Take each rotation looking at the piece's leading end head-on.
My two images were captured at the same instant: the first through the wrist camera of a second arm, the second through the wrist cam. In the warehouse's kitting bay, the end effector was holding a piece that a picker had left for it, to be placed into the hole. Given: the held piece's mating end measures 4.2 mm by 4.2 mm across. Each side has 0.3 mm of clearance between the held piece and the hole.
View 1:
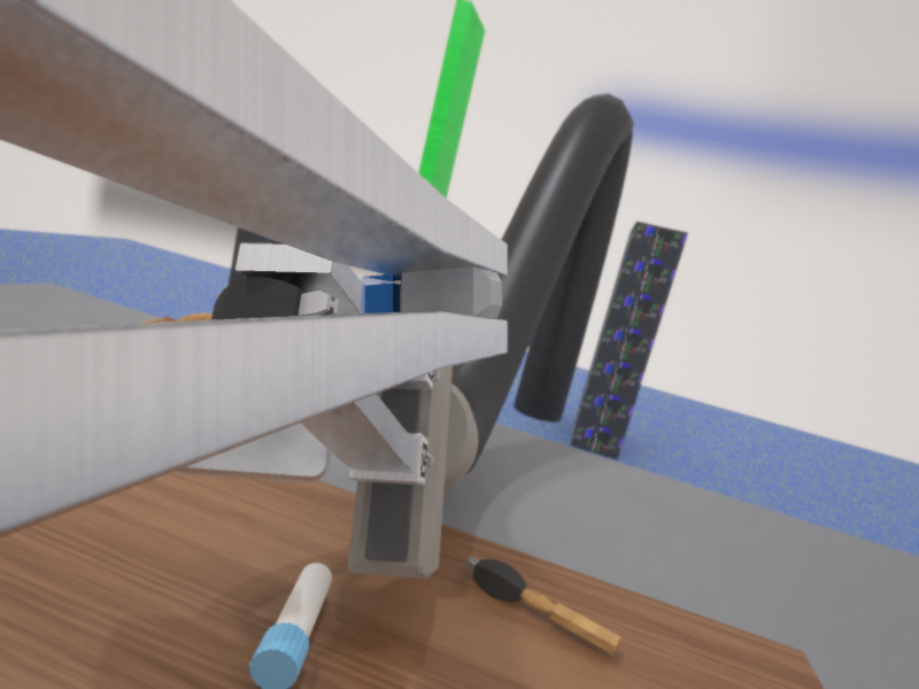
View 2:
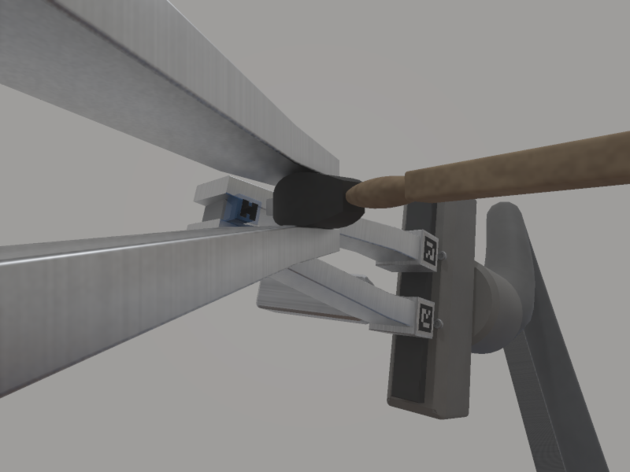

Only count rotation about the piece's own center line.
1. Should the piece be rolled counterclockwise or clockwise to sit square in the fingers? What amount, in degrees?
0.0°
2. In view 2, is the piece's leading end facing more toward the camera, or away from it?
away
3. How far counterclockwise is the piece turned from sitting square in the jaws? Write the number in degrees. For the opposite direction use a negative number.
0.0
